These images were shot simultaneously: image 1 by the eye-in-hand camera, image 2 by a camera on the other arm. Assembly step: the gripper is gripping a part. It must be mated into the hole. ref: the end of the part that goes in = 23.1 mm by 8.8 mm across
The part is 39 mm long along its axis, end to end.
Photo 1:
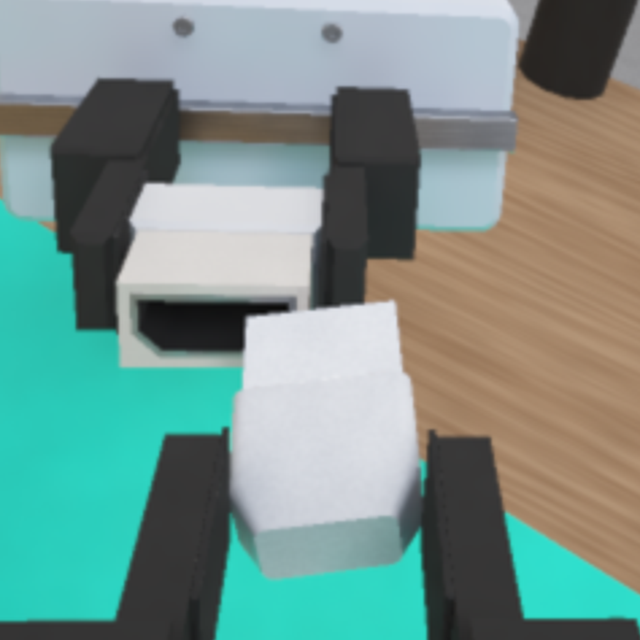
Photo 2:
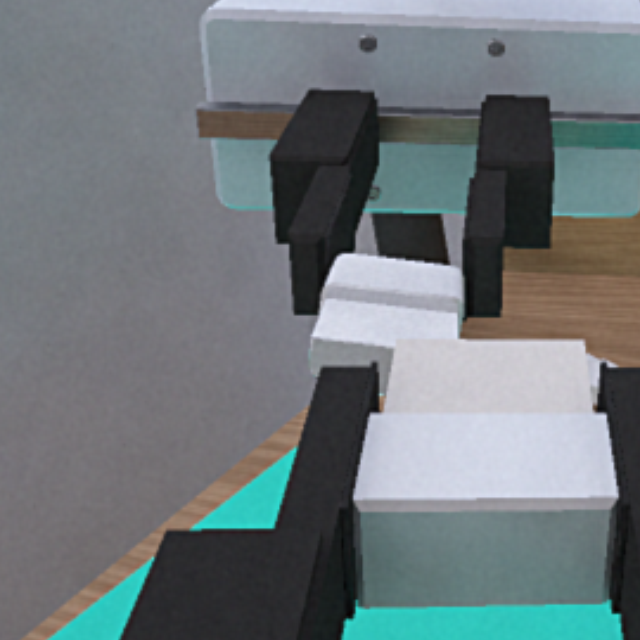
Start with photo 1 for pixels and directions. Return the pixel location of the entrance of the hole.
(213, 326)
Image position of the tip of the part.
(324, 328)
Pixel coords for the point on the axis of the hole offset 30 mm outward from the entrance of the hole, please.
(187, 449)
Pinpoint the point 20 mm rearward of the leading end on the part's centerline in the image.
(326, 428)
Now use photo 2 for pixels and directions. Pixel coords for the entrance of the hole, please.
(490, 378)
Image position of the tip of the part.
(381, 370)
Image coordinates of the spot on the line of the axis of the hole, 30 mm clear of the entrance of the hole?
(492, 277)
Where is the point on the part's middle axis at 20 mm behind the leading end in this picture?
(390, 321)
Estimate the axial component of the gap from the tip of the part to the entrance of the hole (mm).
1.1
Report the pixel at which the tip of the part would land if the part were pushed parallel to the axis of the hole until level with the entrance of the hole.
(380, 375)
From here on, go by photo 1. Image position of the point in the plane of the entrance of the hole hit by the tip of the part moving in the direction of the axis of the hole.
(324, 324)
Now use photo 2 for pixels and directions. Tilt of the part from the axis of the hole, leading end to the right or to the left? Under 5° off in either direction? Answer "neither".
neither
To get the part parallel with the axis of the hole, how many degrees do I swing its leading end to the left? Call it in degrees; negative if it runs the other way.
1
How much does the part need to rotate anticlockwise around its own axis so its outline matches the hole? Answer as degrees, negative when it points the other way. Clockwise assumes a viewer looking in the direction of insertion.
-8
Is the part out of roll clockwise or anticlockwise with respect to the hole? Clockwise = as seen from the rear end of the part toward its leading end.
anticlockwise
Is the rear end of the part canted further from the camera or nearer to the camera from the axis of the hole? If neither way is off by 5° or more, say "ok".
further
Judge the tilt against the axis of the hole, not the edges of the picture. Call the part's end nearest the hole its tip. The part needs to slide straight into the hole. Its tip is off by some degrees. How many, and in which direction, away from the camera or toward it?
13 degrees, toward the camera.
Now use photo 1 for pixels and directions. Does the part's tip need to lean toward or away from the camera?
It needs to lean away from the camera.
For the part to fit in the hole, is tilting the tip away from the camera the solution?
Yes
